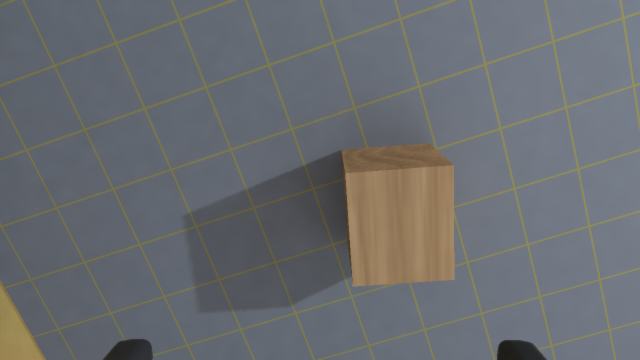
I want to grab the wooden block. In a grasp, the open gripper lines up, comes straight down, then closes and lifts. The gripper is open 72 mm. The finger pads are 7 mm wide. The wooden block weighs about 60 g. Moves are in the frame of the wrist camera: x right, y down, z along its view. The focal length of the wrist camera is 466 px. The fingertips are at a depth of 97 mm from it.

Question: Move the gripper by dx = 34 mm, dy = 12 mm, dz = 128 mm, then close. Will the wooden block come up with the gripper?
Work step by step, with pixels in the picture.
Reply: Open fingertips: (316, 278) and (465, 278)
Their height above the table: 22 mm
Way in: clear.
Between the pads: nothing. They close 5 mm to the side of it.
Answer: No.
